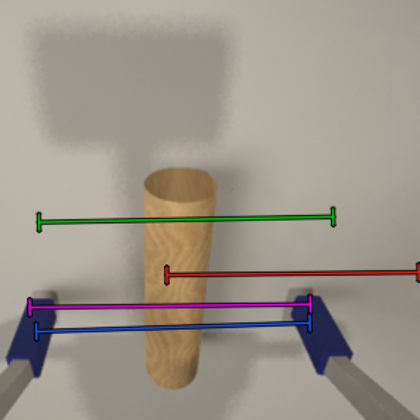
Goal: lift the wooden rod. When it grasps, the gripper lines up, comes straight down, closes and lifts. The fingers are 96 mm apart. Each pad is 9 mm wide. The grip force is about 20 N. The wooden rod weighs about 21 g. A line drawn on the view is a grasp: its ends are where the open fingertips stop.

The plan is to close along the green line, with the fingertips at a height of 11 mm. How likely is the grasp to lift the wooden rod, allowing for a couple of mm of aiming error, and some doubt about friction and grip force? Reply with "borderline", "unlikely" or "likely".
likely
